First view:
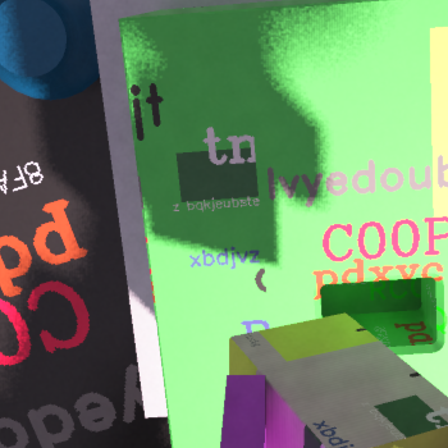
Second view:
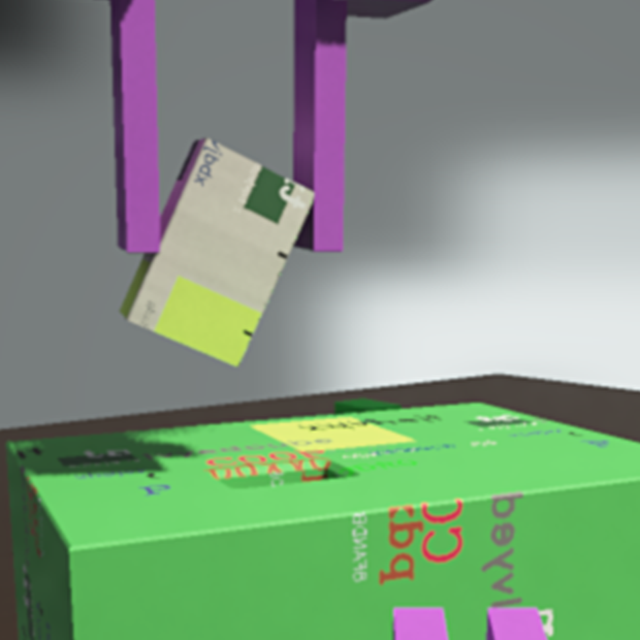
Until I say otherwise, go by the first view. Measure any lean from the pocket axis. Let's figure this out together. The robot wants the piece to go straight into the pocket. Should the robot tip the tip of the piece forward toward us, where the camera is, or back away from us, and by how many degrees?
Back away from us, 9 degrees.
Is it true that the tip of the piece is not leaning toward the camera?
No
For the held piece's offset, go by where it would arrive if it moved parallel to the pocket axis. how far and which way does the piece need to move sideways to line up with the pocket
12.6 mm right
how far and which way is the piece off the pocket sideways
12.6 mm left
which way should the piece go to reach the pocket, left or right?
right
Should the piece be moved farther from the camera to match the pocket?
Yes
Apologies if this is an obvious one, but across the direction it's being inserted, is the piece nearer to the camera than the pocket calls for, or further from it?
nearer
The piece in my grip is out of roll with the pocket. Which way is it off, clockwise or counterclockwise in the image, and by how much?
Clockwise, by 4°.
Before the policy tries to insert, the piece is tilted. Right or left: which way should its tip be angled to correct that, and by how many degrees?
Right, 24 degrees
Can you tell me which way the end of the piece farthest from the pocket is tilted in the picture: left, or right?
Right
